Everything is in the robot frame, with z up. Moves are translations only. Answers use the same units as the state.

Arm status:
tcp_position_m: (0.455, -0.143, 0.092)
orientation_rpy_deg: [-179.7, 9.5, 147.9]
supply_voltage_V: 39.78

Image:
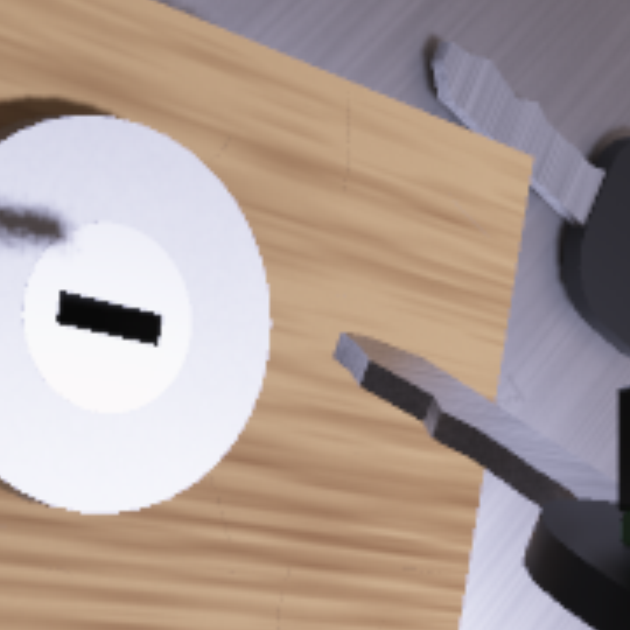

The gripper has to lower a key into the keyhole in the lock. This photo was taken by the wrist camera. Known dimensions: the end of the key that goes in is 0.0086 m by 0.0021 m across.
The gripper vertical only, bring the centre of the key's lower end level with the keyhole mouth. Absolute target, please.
(0.455, -0.143, 0.072)
